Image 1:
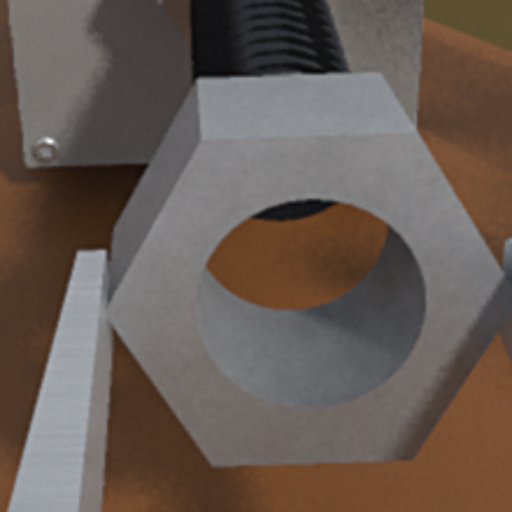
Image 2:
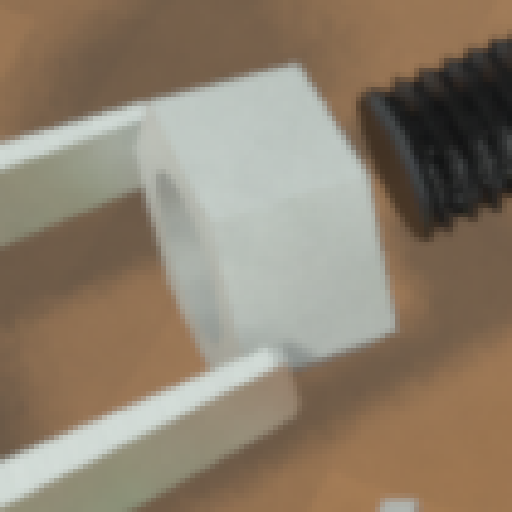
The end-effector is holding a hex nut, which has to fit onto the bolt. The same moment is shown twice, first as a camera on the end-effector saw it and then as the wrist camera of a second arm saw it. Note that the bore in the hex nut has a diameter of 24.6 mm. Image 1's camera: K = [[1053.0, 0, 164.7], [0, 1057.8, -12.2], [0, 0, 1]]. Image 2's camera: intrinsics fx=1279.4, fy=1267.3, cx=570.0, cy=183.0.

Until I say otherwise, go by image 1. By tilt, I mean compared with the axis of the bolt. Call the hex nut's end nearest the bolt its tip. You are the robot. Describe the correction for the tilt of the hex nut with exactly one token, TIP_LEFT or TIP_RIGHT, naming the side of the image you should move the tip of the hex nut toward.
TIP_RIGHT
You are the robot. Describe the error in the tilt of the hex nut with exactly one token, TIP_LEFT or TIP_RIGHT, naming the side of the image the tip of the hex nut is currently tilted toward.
TIP_LEFT
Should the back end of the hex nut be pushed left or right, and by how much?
Left, 2°
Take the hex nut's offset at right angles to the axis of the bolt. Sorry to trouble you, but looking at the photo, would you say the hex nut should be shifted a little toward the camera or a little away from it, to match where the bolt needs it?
toward
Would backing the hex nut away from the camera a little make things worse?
Yes
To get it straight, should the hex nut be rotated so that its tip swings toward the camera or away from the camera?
Toward the camera
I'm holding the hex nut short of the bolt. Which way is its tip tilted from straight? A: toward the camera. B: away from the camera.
B
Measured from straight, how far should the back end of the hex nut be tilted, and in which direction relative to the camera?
10°, away from the camera
